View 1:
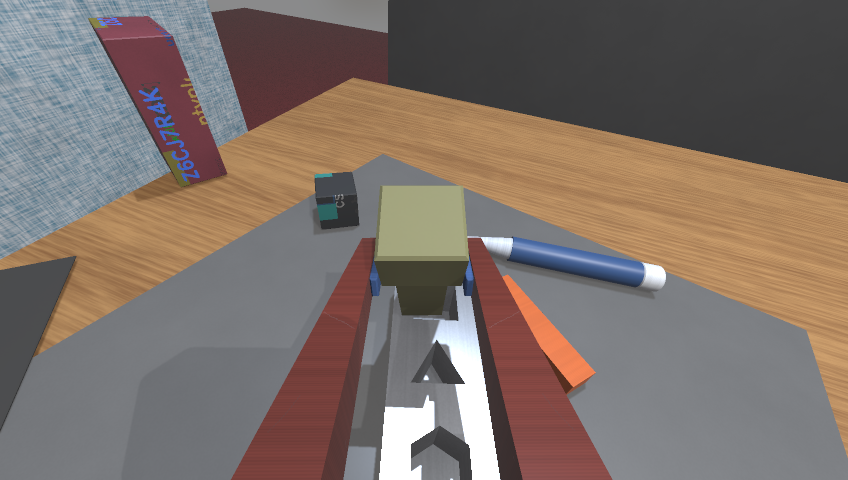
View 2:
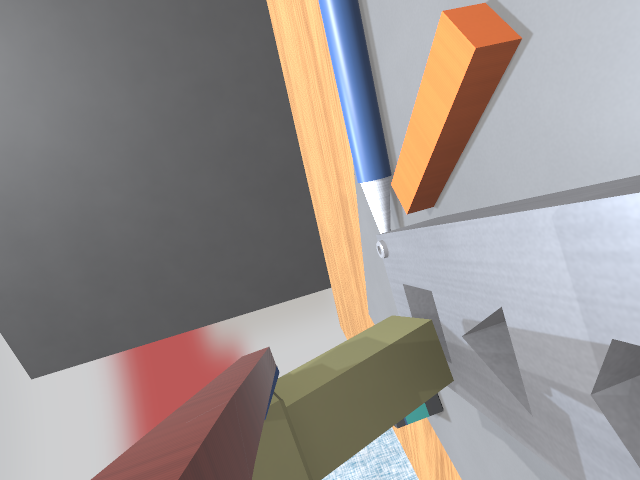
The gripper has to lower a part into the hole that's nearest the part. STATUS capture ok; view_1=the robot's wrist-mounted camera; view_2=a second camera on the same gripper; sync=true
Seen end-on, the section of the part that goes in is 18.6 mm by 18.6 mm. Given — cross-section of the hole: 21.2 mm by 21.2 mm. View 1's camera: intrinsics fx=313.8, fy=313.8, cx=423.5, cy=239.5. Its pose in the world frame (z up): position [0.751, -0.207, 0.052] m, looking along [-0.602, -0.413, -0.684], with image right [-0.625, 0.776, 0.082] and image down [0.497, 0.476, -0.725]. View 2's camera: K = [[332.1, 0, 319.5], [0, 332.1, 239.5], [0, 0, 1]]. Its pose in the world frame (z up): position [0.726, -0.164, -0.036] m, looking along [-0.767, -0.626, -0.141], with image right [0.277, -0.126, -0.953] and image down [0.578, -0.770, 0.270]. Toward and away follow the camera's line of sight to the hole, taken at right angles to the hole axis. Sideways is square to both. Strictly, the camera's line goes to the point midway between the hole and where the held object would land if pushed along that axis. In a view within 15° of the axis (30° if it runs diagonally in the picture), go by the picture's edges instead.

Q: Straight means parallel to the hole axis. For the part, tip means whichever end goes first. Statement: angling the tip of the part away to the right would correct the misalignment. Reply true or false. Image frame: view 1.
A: false
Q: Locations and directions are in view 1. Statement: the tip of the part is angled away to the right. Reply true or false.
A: true
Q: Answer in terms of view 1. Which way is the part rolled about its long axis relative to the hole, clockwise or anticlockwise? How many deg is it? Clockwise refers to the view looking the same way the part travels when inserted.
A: Anticlockwise, 1°
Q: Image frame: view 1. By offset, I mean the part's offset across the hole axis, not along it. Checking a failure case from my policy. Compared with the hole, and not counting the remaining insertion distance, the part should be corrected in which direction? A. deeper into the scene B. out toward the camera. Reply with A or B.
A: A
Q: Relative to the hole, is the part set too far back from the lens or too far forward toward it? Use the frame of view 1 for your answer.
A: Too far forward toward the lens, 1 mm.
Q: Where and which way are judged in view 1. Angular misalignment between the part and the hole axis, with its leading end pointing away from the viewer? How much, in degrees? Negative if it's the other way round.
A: +18
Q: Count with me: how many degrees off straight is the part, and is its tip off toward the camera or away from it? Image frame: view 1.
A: 18 degrees, away from the camera.
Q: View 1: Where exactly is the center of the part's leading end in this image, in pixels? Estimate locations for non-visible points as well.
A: (421, 296)
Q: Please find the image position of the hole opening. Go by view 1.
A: (435, 301)
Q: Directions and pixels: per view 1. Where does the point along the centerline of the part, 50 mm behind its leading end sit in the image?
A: (421, 248)
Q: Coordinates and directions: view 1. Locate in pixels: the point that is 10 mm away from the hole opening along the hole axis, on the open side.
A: (437, 288)
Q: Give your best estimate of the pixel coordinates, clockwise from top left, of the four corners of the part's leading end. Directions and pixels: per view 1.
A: (402, 278), (440, 278), (441, 315), (401, 315)
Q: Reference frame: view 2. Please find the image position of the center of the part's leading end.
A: (420, 345)
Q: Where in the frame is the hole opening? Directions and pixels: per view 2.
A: (424, 319)
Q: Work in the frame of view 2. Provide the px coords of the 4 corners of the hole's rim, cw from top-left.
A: (402, 283), (431, 291), (452, 363), (419, 343)
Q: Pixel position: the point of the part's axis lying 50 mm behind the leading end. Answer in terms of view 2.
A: (274, 438)
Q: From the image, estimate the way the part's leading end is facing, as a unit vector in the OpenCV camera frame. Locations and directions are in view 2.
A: [0.84, -0.32, 0.43]
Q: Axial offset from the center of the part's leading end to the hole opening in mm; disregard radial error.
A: 4 mm
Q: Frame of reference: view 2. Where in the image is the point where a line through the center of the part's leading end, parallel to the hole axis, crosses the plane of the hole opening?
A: (431, 341)
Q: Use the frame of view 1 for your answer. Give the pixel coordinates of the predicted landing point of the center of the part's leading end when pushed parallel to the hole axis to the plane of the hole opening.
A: (421, 300)
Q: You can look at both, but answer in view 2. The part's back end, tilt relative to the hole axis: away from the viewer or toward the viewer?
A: Toward
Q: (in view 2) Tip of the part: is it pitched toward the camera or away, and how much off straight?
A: Away, 15°
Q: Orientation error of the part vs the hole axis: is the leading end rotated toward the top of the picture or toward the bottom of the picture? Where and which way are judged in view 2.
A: Up
